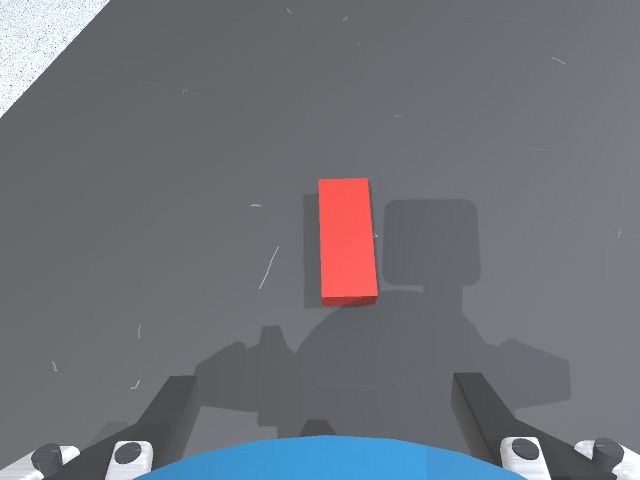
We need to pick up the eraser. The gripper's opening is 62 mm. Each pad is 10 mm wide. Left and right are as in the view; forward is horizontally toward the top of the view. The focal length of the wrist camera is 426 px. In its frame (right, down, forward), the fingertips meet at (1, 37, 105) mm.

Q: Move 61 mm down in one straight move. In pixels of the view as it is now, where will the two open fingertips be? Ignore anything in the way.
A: (242, 408) and (408, 407)

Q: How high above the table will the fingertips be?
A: -3 mm

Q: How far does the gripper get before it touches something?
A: About 55 mm

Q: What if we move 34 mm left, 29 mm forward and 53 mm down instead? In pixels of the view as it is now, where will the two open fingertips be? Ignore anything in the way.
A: (156, 326) and (316, 324)

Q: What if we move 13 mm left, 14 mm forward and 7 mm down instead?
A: (165, 340) and (391, 337)
